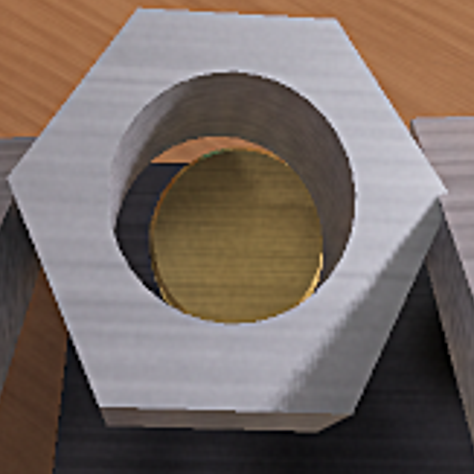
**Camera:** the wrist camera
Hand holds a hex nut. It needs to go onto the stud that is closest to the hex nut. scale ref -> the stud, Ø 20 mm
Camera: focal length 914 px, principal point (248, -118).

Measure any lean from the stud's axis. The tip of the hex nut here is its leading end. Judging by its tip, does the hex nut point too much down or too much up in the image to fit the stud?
down

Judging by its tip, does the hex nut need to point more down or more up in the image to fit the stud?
up

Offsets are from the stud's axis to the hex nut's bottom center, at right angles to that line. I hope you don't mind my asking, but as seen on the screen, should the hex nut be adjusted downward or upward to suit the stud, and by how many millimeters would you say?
Upward, 2.0 mm

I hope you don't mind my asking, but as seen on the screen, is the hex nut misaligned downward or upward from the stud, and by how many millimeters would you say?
Downward, 2.0 mm

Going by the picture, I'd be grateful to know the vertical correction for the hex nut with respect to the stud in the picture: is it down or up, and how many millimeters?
Up, 2.0 mm

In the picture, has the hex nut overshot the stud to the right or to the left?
It has overshot to the left.

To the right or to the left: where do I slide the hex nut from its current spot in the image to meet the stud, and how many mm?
To the right, 1.4 mm

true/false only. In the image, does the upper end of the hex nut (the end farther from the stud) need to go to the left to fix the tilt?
true
